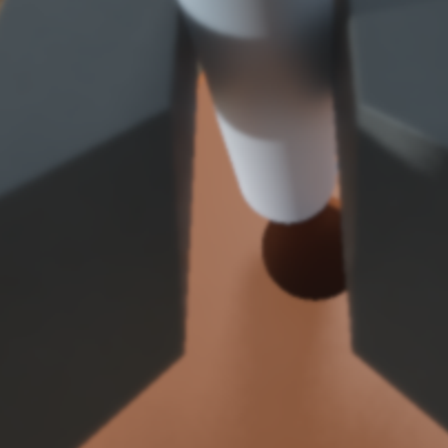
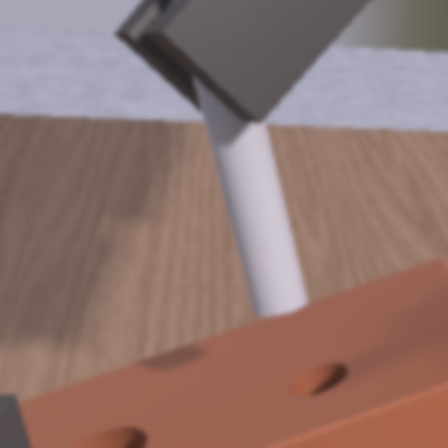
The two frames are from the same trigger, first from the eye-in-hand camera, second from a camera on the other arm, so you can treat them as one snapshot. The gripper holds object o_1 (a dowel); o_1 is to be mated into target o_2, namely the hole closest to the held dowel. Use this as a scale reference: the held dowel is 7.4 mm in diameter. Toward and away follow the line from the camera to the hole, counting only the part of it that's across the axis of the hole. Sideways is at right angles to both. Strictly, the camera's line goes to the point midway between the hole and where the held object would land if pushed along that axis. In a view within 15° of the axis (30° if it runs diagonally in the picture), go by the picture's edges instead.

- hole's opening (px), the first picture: (315, 246)
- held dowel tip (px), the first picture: (287, 172)
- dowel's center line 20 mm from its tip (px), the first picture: (276, 106)
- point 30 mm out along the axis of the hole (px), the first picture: (290, 98)
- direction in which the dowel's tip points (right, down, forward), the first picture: [0.05, 0.41, 0.91]
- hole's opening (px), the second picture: (318, 379)
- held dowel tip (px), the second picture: (280, 306)
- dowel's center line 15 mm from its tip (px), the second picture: (254, 200)
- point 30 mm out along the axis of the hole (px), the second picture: (239, 189)
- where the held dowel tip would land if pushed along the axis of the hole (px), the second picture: (314, 386)
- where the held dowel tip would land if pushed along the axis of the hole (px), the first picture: (298, 230)

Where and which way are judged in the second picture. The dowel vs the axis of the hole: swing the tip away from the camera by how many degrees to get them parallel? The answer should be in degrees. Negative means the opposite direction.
+4

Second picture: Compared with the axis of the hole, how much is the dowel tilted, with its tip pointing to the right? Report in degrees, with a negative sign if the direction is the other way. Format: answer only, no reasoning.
-8

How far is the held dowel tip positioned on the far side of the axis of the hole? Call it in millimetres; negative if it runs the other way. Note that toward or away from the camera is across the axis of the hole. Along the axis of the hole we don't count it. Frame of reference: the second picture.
-1.7

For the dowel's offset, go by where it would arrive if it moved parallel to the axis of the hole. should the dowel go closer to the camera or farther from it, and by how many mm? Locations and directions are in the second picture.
farther from the camera, 1.7 mm

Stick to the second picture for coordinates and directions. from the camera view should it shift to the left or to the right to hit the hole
to the right

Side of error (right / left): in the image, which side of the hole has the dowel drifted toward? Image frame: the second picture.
Left

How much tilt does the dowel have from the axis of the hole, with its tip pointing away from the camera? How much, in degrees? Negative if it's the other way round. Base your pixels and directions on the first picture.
+9

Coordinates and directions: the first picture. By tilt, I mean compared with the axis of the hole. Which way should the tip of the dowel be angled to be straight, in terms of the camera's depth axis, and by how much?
Toward the camera, 9°

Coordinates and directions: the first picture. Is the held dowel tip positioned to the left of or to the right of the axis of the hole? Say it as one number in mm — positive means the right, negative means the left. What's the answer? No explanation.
-1.1

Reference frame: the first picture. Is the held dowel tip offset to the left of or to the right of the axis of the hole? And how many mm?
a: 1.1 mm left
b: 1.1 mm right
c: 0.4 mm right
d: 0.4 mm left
a
